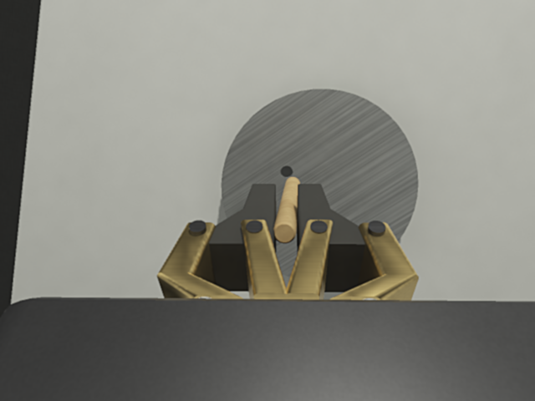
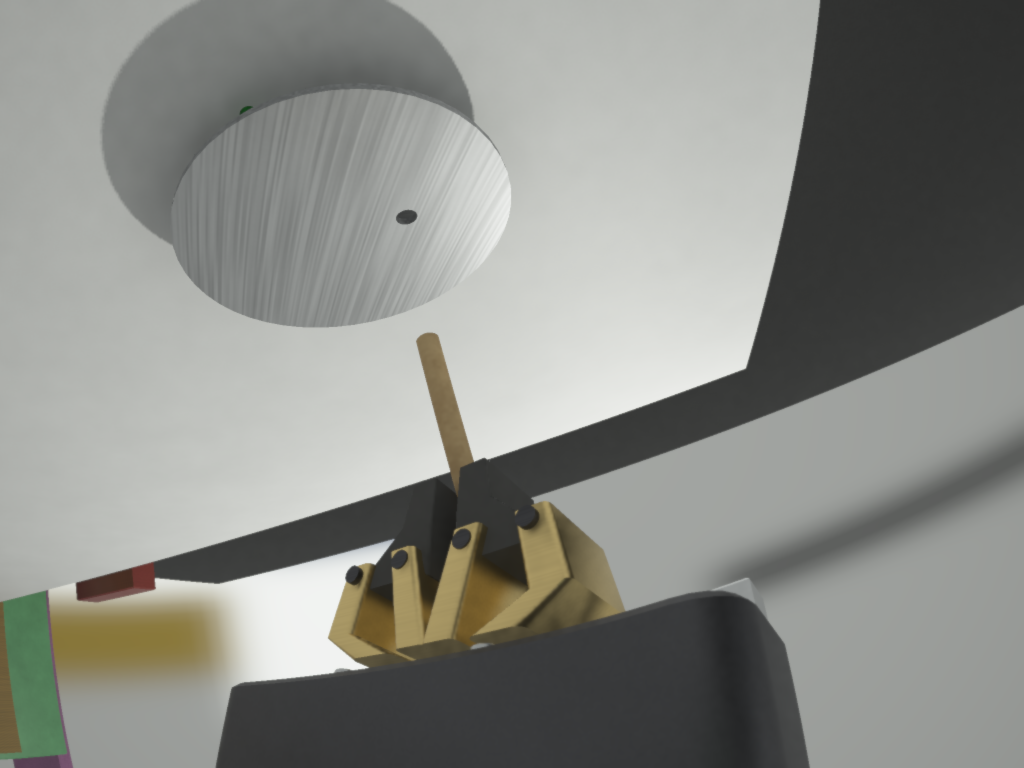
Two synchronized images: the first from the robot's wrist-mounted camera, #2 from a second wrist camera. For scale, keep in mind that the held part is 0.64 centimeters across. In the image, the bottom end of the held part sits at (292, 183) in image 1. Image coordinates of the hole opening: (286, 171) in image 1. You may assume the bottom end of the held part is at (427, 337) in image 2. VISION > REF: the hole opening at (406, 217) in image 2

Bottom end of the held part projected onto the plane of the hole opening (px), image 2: (404, 224)
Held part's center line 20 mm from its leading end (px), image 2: (444, 402)

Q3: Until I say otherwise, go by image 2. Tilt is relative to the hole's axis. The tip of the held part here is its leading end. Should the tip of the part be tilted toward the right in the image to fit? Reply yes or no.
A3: yes

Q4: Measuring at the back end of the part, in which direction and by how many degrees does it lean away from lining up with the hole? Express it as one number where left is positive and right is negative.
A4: -2°
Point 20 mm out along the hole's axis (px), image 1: (286, 178)
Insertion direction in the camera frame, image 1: [0.03, -0.24, 0.97]
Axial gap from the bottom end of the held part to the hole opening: 41.9 mm

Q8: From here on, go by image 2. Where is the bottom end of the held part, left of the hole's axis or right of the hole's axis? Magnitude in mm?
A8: 1.2 mm left

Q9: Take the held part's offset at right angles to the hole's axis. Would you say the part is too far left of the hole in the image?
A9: Yes
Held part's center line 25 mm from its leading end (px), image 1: (290, 197)
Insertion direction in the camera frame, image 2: [-0.25, -0.88, 0.39]
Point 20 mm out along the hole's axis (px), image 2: (416, 267)

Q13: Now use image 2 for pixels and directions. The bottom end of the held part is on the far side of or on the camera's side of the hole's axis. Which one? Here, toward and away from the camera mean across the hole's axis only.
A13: Far side

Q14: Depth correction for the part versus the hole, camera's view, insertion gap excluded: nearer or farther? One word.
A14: nearer
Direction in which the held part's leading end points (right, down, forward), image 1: [0.08, -0.24, 0.97]
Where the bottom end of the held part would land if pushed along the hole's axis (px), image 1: (291, 168)

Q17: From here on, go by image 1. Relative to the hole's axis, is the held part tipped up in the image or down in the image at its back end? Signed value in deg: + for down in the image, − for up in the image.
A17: 0

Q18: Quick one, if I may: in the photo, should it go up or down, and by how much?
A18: Down, 2.0 mm

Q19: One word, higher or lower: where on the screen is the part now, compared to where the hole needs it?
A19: higher
